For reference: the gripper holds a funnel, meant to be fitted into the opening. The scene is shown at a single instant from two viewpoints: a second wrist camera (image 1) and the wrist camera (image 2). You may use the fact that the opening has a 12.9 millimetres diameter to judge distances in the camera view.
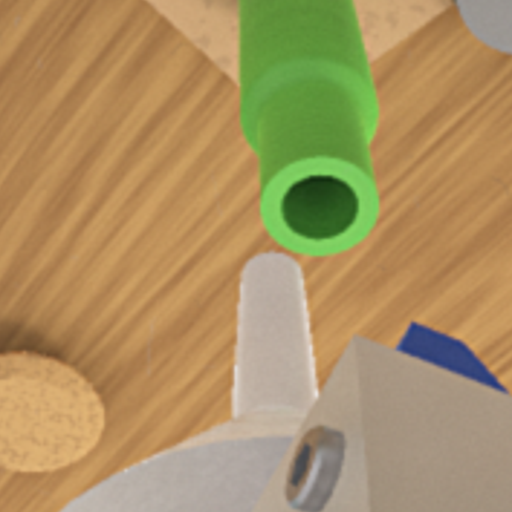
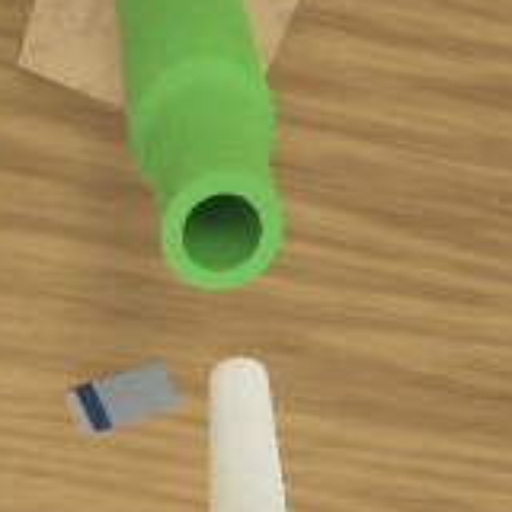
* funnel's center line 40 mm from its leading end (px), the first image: (277, 453)
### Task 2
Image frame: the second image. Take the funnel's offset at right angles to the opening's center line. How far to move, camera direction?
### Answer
9.1 mm toward the camera.
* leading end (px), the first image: (271, 278)
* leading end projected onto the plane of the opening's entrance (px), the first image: (268, 189)
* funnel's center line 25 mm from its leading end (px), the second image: (246, 500)
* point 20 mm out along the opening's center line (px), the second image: (235, 305)
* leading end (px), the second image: (238, 381)
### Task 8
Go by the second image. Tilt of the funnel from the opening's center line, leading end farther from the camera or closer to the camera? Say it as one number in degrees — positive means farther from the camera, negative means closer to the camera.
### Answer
-1.5
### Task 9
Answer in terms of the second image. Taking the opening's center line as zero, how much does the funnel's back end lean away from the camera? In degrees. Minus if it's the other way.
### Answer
1.5
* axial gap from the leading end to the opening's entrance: 25.5 mm
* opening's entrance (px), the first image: (319, 207)
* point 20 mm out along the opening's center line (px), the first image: (327, 276)
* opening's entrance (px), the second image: (221, 233)
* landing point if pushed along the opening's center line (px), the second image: (221, 287)
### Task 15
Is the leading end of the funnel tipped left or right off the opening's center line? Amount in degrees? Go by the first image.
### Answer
right, 0.2°
